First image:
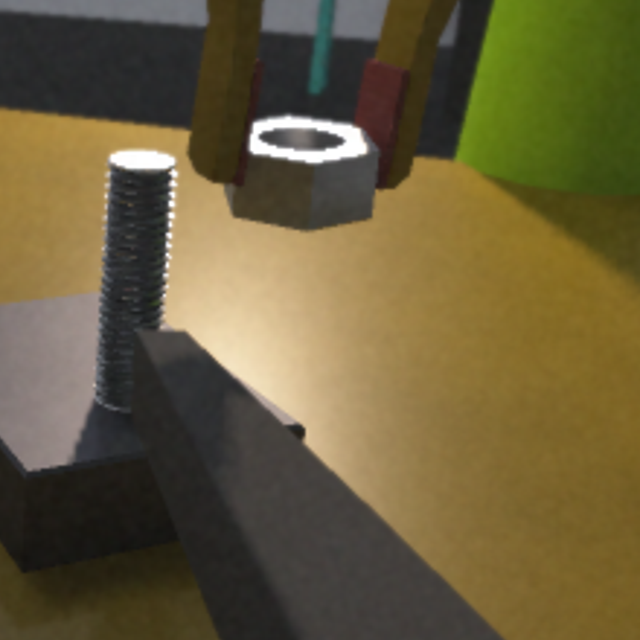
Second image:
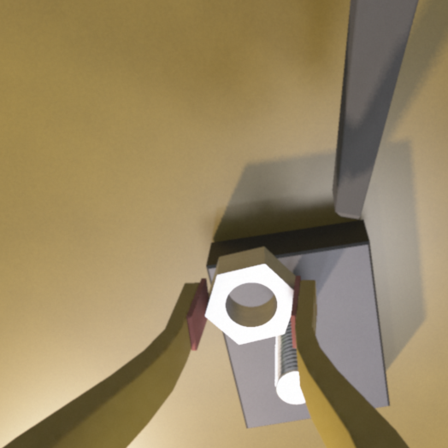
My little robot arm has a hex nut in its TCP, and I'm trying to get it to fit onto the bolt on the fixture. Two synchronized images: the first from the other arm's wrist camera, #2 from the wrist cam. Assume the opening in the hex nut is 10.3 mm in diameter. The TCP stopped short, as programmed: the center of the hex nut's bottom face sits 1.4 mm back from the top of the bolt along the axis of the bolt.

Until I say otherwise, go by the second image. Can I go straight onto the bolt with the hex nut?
No. Swing the hex nut's tail end 2 deg left, pivoting on its leading end. Shift the hex nut 10.1 mm right and 27.7 mm away from the camera. Then push it straight on.
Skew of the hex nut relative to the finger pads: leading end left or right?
Left
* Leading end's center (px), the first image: (295, 206)
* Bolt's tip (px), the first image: (142, 159)
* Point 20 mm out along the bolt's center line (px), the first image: (151, 18)
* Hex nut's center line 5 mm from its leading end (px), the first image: (298, 166)
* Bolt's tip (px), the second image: (297, 388)
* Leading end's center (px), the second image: (251, 285)
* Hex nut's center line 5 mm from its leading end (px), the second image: (251, 296)
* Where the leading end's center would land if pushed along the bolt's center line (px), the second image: (251, 281)
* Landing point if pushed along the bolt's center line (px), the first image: (293, 217)
